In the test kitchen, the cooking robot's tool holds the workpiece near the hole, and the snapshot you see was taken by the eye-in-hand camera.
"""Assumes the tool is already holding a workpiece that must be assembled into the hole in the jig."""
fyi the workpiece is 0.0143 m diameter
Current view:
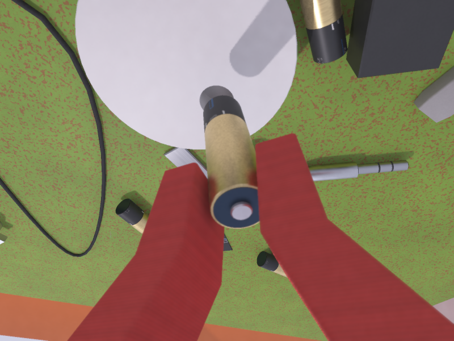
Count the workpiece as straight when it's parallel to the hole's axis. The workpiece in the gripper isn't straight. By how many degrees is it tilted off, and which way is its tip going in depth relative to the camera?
9°, tip away from the camera

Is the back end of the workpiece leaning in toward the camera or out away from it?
toward

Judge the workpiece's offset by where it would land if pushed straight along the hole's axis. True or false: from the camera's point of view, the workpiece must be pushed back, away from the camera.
True

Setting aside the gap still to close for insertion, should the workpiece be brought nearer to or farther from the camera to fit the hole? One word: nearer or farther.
farther

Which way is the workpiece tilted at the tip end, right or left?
Left

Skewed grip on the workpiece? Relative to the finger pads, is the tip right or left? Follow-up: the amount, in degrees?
left, 10 deg

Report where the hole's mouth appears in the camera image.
[216, 101]

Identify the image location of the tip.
[222, 113]

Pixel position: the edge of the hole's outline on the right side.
[234, 103]

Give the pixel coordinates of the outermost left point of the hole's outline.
[199, 99]

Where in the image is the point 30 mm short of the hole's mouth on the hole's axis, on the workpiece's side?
[212, 147]

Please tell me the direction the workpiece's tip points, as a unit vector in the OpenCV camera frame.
[-0.09, -0.61, 0.79]

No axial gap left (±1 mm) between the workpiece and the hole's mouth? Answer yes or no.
no

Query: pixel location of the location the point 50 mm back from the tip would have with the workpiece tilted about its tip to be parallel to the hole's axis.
[213, 228]

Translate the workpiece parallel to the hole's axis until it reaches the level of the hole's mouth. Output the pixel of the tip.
[224, 89]

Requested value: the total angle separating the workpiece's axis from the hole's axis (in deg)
11 deg
